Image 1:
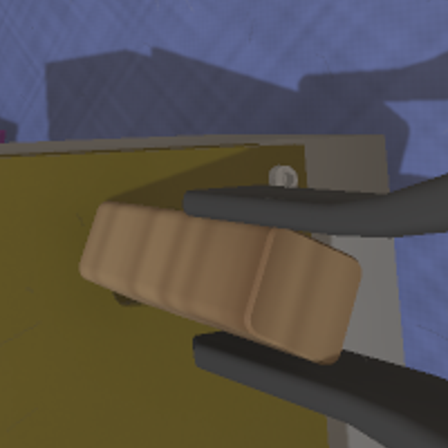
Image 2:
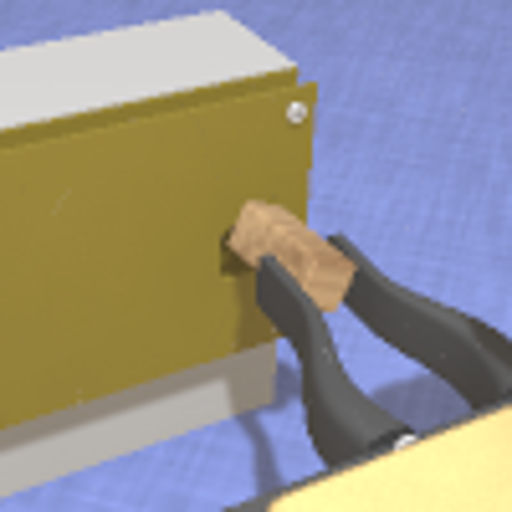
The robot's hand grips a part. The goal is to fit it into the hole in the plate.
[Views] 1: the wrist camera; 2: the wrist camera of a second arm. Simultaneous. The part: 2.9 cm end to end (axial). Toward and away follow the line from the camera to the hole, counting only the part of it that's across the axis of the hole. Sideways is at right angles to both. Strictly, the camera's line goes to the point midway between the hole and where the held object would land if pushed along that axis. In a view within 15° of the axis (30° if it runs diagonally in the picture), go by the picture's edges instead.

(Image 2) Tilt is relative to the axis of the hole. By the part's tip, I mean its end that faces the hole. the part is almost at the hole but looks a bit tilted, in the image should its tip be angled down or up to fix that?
its tip should be angled up.
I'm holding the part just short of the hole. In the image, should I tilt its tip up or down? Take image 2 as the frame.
Up
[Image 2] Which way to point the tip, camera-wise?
Toward the camera.
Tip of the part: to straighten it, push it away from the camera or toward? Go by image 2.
Toward
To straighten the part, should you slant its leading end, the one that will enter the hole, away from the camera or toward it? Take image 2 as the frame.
toward
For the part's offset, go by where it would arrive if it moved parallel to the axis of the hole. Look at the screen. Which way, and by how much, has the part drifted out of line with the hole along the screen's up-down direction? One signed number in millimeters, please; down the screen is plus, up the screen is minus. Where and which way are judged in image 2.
-5.0 mm
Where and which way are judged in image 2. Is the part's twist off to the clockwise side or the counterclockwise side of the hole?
clockwise
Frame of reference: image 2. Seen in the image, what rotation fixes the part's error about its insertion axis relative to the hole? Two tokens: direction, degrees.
anticlockwise 24.7
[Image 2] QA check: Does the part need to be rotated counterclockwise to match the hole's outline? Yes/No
Yes
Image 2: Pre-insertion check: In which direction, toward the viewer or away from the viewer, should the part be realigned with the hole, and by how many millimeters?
Away from the viewer, 3.6 mm
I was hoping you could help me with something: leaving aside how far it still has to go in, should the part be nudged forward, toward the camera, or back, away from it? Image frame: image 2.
back
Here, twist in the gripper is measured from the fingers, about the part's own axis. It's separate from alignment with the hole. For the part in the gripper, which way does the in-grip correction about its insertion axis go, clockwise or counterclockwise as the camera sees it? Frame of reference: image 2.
counterclockwise
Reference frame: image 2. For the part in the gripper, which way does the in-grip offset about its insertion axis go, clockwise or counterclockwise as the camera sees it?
clockwise
